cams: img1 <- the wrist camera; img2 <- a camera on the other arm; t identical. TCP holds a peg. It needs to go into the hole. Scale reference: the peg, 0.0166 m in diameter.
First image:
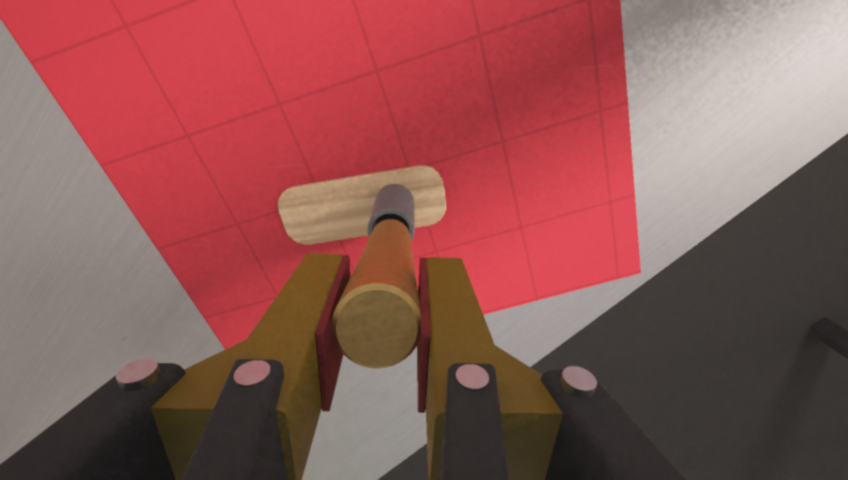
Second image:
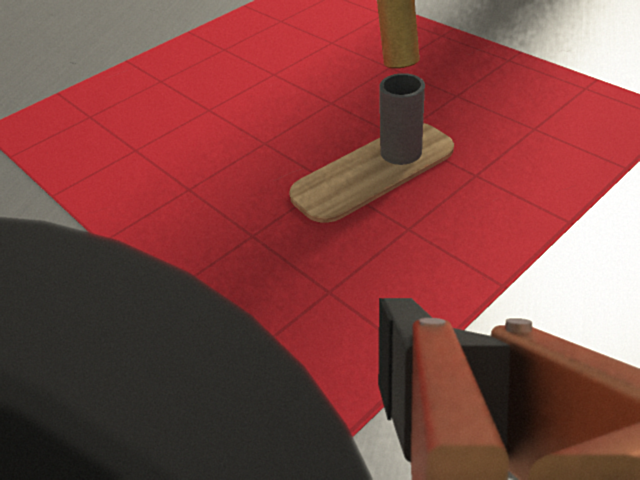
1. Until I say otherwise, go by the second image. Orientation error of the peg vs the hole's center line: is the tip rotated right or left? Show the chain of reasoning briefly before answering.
Tip at (401, 63)
20 mm back along its center line: (397, 19)
If it were straight, that would be at (402, 22)
The difference has a component of 4.8 px left
At about 2.25 px/mm, that's 4.8 / 2.25 = 2.1 mm
Its tail end leans asin(2.1 / 20) = 6° that way, so its tip points right
So: Right
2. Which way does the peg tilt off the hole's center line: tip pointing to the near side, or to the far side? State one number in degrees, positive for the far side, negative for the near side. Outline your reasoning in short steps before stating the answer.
Tip at (401, 63)
20 mm back along its center line: (397, 19)
If it were straight, that would be at (402, 22)
The difference has a component of 4.9 px to the far side
At about 1.04 px/mm, that's 4.9 / 1.04 = 4.7 mm
Its tail end leans asin(4.7 / 20) = 14° that way, so its tip points to the near side
So: -14
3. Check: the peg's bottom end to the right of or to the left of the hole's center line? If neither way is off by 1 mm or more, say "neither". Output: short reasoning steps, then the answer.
Tip at (401, 63), hole at (402, 84)
Gap along the axis ≈ 10.3 mm
Pushed straight in, it lands at (401, 82)
Its miss has a component of 0.5 px left
Scale that way ≈ 2.12 px/mm
Offset = 0.5 / 2.12 = 0.2 mm
So: neither
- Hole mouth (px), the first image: (390, 231)
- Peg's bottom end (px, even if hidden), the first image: (390, 238)
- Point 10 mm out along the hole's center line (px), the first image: (389, 240)
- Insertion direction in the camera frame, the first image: [-0.02, -0.42, 0.91]
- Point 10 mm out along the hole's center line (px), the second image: (402, 65)
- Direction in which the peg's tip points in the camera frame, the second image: [0.16, 0.85, 0.50]
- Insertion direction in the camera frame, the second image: [0.08, 0.71, 0.70]
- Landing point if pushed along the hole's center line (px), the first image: (392, 228)
